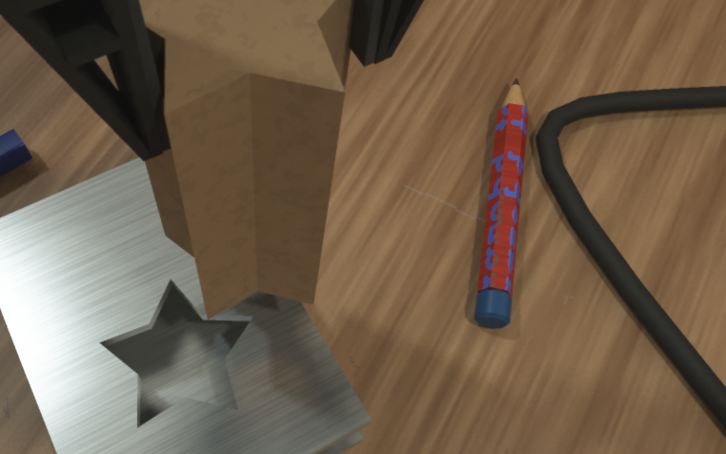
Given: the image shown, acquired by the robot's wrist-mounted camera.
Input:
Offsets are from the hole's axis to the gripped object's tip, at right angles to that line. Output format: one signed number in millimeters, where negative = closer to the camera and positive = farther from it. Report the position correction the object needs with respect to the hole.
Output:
-11.9
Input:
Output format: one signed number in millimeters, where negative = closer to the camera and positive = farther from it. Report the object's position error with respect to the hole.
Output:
11.9
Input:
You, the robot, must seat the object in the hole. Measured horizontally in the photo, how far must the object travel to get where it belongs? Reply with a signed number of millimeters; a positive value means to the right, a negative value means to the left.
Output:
-21.6 mm
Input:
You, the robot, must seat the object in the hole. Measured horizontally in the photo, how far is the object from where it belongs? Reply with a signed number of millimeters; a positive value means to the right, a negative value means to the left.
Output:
+21.6 mm
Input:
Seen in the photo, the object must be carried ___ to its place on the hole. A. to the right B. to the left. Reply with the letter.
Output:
B
